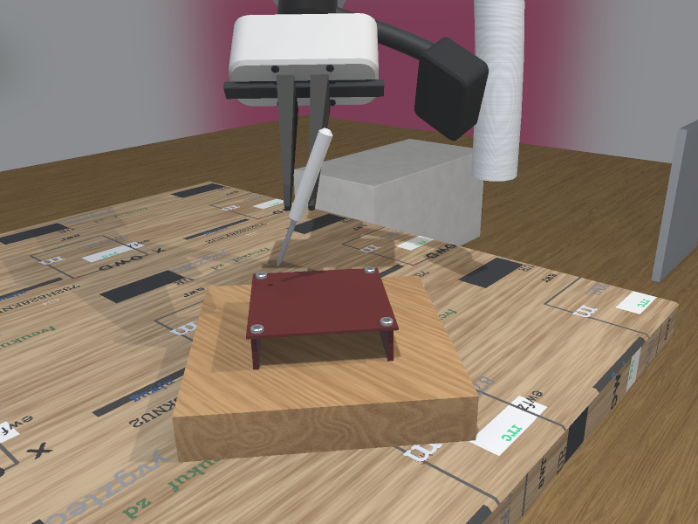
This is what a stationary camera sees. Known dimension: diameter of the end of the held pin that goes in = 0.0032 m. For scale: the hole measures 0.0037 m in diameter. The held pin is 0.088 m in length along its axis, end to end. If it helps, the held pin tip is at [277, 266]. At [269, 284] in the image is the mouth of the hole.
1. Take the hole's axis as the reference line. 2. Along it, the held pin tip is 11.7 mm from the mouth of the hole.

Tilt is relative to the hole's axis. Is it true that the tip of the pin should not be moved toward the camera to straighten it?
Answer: No
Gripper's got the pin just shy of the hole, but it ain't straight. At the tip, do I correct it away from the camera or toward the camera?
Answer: Toward
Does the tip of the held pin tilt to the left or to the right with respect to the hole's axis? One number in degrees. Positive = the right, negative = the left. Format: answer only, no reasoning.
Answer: -21
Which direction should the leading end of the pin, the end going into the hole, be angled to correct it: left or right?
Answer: right
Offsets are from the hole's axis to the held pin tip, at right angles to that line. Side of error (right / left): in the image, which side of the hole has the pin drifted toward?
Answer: Right
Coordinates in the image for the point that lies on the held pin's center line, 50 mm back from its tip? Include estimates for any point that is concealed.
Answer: [304, 192]
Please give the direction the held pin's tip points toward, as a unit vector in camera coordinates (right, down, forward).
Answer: [-0.35, 0.84, 0.41]
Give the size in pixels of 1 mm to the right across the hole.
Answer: 1.7
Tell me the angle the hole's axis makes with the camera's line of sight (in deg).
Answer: 66 deg
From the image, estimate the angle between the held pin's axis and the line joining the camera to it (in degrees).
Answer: 63 deg
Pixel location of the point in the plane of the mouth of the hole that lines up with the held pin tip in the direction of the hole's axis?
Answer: [278, 284]
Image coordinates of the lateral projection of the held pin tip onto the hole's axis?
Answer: [268, 266]
